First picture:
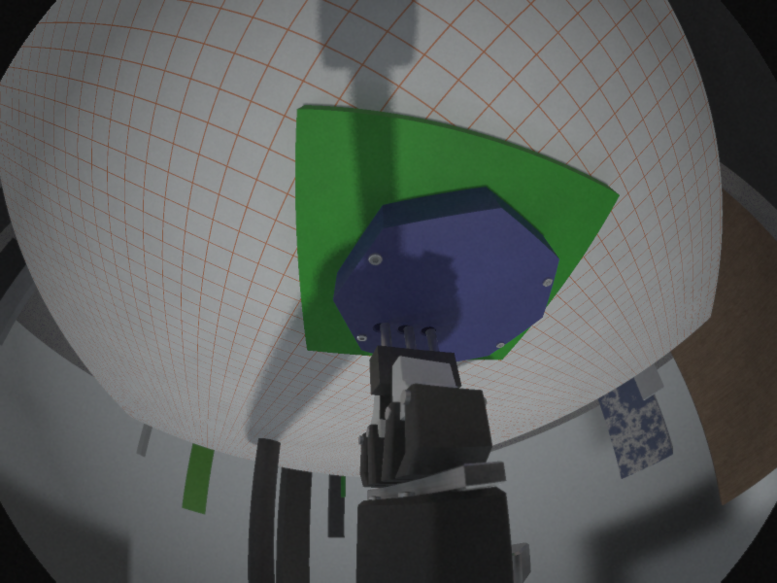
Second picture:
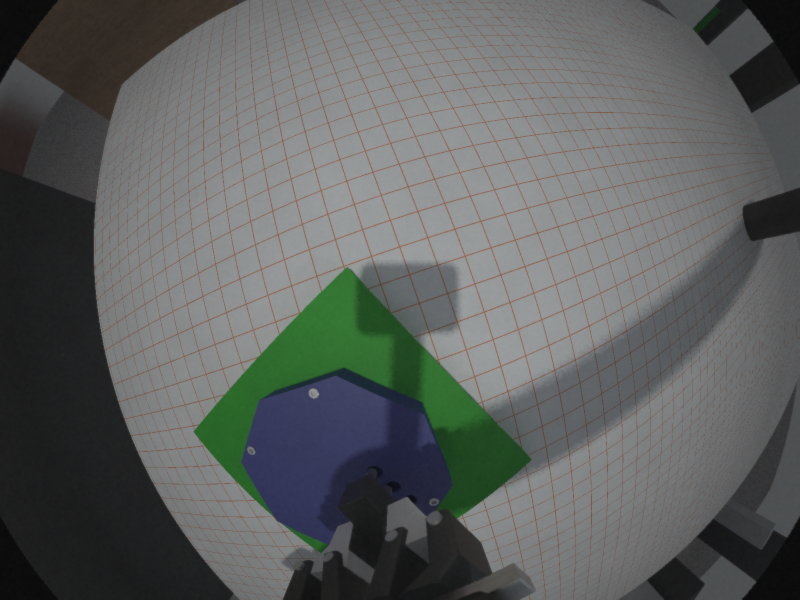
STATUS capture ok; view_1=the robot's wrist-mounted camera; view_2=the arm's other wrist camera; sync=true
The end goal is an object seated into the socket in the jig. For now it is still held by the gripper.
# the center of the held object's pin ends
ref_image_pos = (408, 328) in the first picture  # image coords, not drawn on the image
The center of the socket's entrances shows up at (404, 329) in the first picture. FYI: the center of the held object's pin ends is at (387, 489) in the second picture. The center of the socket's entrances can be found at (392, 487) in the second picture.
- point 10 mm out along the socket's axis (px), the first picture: (406, 346)
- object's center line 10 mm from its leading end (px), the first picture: (411, 346)
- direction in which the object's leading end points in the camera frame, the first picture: [-0.07, -0.73, 0.68]
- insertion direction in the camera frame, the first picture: [-0.03, -0.72, 0.70]
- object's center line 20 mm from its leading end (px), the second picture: (383, 513)
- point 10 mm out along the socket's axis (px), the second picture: (391, 499)
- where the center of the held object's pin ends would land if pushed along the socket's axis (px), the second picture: (387, 488)
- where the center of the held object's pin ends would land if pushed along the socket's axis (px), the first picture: (408, 327)
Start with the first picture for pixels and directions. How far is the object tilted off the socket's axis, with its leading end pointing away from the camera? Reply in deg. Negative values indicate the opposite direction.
-2
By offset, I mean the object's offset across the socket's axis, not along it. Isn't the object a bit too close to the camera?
Yes
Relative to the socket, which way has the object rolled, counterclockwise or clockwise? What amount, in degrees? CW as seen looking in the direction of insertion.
9° clockwise
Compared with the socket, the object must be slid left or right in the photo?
Left
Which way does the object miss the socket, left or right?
right
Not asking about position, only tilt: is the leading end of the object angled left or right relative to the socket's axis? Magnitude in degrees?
2° left
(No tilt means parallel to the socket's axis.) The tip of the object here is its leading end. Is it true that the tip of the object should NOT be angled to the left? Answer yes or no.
yes
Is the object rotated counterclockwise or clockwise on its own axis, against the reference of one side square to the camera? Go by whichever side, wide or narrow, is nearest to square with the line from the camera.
clockwise
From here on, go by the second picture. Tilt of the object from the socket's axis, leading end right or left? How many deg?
1° right
